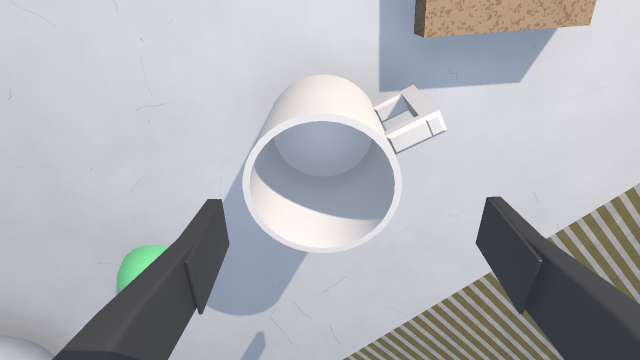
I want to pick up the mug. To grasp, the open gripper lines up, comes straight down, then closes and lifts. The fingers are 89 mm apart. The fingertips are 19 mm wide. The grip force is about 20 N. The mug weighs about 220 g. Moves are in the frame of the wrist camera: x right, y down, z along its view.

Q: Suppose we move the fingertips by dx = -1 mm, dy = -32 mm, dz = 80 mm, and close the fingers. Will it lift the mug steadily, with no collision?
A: No
